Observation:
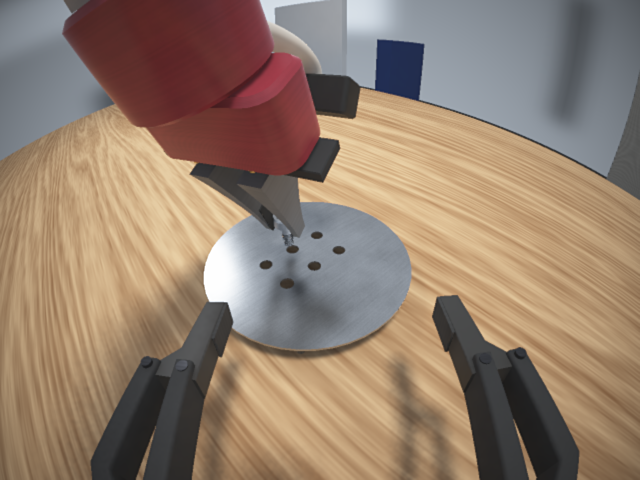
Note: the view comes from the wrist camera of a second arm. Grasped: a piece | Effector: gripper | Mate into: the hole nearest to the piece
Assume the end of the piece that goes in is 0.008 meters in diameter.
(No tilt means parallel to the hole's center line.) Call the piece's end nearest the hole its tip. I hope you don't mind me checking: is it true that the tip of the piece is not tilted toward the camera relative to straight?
Yes
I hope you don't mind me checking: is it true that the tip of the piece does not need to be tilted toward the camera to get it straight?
No
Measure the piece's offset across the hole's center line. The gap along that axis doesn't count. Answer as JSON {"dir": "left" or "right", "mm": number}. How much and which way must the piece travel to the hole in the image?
{"dir": "right", "mm": 2.4}
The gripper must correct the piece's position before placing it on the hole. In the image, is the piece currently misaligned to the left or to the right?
To the left
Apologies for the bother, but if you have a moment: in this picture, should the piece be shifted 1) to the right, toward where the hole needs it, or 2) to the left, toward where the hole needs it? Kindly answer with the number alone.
1
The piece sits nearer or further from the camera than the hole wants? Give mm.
Nearer, 2.4 mm.
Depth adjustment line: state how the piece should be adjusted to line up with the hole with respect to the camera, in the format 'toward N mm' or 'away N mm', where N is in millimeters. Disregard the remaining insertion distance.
away 2.4 mm
